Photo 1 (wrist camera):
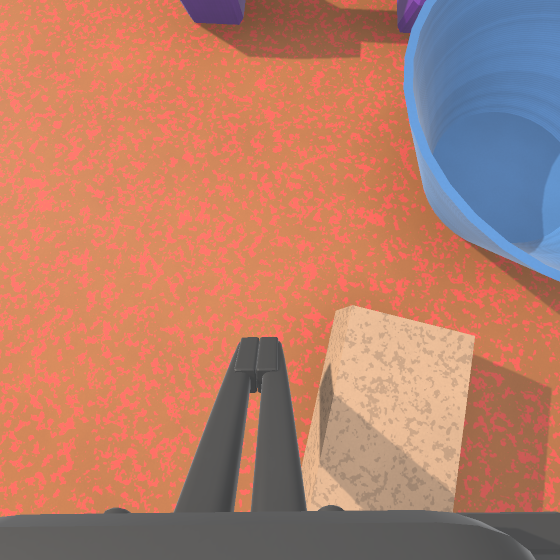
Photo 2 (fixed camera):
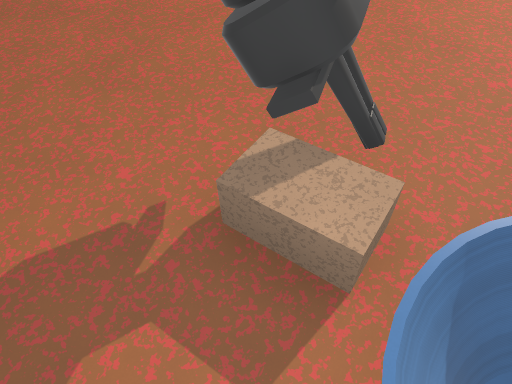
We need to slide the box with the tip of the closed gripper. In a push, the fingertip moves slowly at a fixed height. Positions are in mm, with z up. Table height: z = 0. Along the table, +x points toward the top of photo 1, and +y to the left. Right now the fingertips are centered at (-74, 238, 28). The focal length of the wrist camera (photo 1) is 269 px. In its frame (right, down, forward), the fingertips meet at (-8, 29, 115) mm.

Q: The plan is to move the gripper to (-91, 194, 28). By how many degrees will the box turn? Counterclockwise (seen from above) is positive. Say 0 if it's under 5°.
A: -8

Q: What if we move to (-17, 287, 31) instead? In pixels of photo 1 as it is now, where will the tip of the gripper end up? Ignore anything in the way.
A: (152, 218)
